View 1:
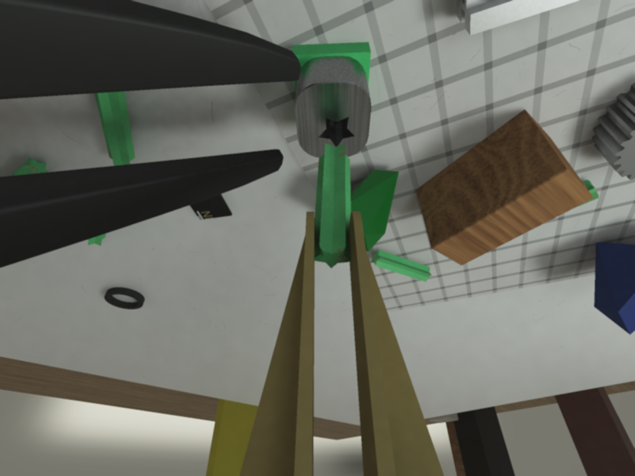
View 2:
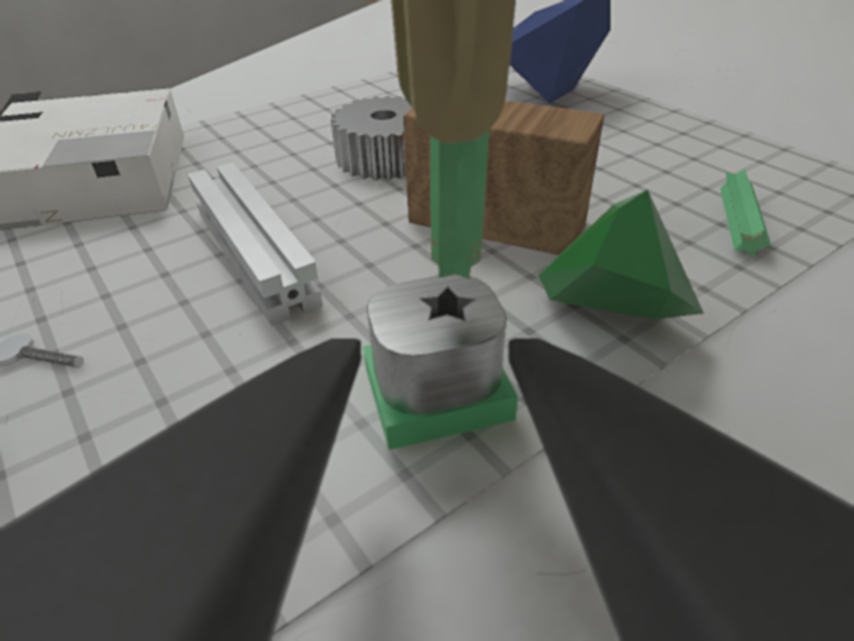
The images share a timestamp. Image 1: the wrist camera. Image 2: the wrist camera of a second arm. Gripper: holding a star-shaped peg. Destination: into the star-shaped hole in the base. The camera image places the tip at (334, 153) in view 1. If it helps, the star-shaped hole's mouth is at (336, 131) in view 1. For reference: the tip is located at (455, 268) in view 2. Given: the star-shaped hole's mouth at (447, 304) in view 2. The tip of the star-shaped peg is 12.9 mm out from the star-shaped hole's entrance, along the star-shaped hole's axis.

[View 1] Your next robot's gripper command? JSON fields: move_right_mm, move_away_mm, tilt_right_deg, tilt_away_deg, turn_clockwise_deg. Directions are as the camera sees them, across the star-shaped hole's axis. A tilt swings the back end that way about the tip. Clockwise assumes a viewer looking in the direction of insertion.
{"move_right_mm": 1.4, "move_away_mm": -1.7, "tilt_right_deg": 3, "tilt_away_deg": 0, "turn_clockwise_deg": -2}
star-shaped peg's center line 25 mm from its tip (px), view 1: (333, 195)
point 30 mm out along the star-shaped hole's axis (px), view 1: (339, 177)
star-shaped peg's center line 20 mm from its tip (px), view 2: (457, 201)
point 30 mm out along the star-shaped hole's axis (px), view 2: (447, 208)
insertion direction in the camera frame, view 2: [0.02, 0.76, 0.65]
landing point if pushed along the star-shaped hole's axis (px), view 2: (454, 306)
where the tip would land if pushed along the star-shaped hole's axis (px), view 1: (333, 135)
